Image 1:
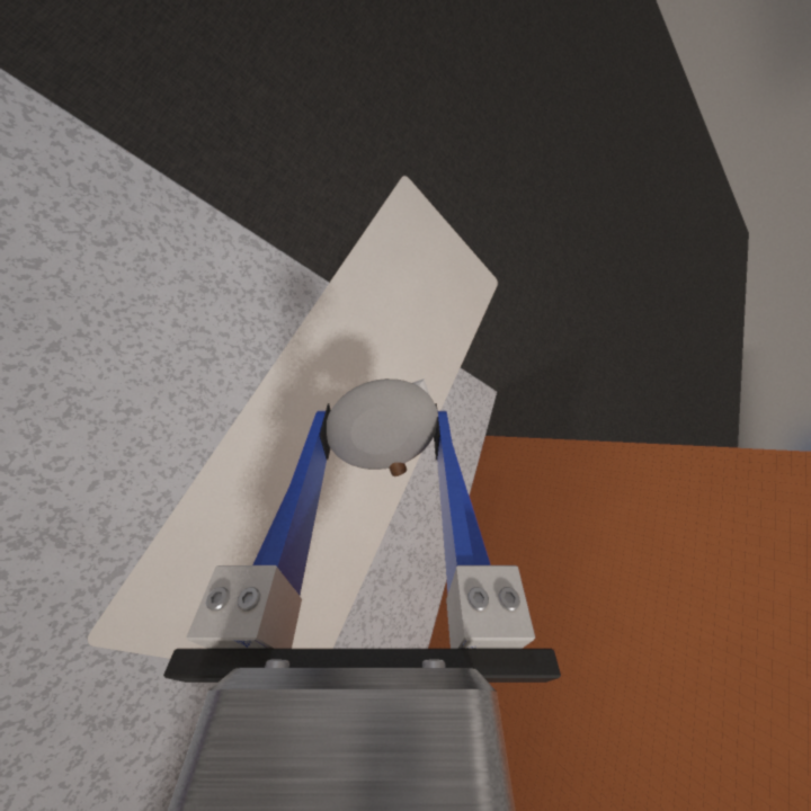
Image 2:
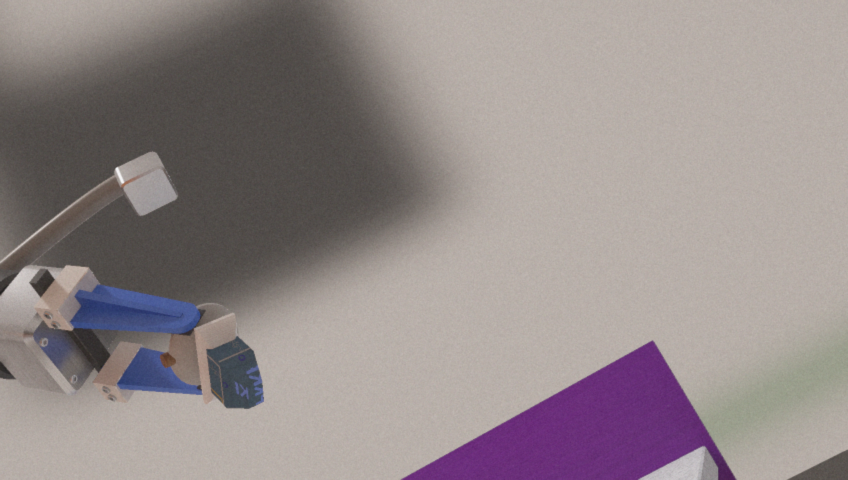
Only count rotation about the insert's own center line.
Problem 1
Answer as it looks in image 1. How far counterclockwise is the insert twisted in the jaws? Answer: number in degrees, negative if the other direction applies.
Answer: 19
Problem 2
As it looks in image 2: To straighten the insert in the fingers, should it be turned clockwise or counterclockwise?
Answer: counterclockwise
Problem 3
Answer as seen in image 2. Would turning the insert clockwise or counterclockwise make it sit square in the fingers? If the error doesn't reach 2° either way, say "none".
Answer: counterclockwise
